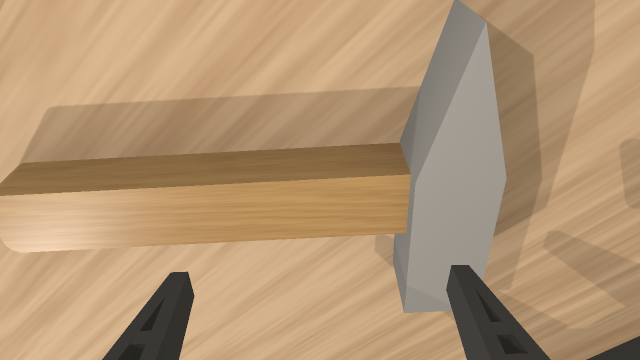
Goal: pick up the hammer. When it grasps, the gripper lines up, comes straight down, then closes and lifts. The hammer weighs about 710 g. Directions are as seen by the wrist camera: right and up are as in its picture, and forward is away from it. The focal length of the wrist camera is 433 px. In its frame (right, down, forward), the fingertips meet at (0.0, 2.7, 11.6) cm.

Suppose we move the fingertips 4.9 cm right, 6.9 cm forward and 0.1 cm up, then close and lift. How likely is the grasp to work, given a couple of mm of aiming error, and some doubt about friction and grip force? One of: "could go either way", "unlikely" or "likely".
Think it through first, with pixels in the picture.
Open fingertips: (355, 243) and (516, 239)
Their height above the table: 1.1 cm
Way in: clear.
The fingers overlap it by 1.9 cm from their tips.
Width at the pads: 3.0 cm
Once gripped, the pads press on it head-on.
Weight: about 710 g
Center of mass: (424, 199), 2.7 cm horizontally from the middle of where it's gripped
The pads can hold that.
Answer: likely

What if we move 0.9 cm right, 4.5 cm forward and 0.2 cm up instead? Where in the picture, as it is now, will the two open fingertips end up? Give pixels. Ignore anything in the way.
(251, 250) and (437, 246)

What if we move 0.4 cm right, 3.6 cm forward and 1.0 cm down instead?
(232, 288) and (428, 283)
